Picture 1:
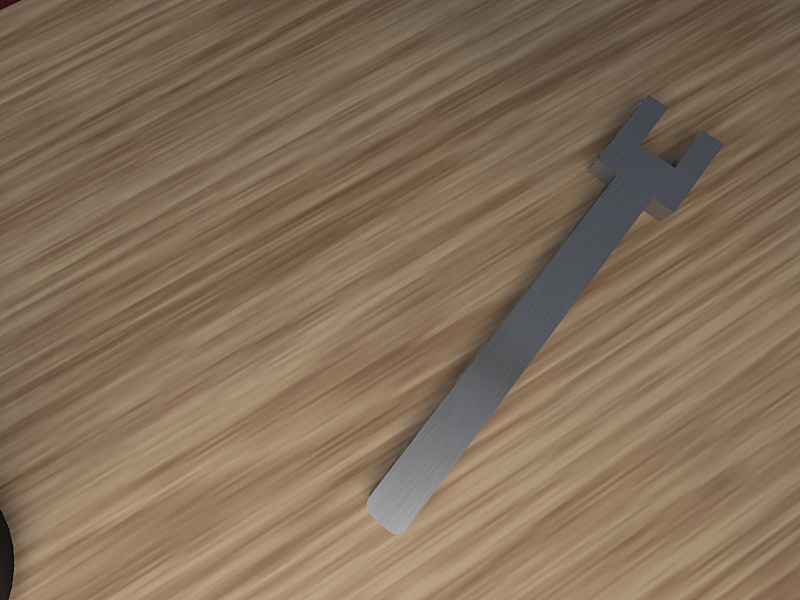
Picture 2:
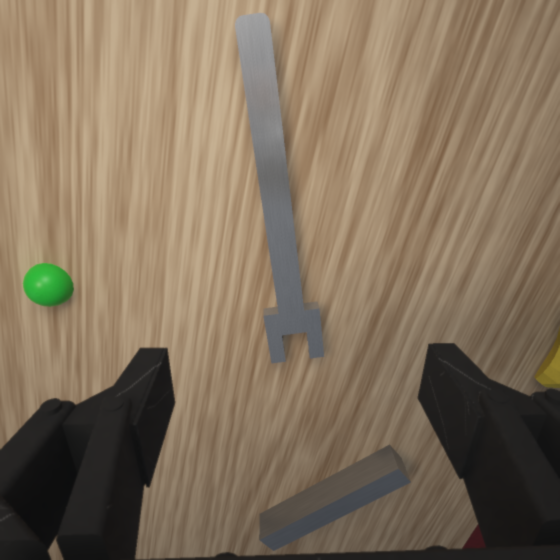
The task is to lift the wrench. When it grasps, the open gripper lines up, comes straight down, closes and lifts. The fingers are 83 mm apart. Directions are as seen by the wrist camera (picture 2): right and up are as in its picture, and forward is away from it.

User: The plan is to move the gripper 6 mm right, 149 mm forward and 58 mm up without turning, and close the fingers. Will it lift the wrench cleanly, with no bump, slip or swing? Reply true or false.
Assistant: true

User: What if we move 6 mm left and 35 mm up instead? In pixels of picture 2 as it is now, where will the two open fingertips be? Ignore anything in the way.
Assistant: [152, 268] and [403, 266]

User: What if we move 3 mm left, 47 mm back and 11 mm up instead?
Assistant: [92, 381] and [493, 373]

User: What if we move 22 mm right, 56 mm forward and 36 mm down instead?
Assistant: [251, 421] and [423, 417]

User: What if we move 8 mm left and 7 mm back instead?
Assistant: [139, 381] and [405, 377]
